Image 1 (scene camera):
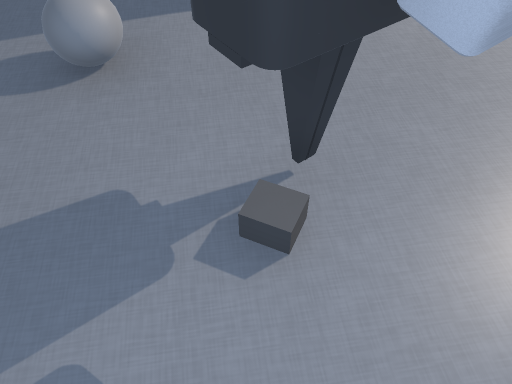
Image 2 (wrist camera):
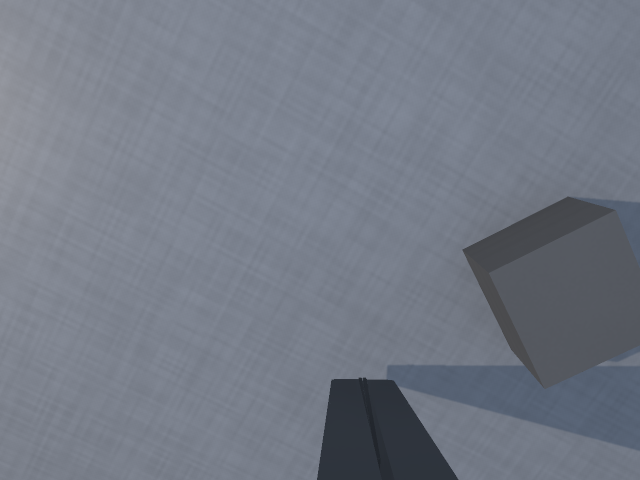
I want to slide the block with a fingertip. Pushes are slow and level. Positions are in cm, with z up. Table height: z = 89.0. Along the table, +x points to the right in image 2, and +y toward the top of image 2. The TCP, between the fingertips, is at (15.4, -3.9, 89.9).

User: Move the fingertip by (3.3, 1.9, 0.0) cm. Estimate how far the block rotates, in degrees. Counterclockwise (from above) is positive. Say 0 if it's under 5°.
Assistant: 0
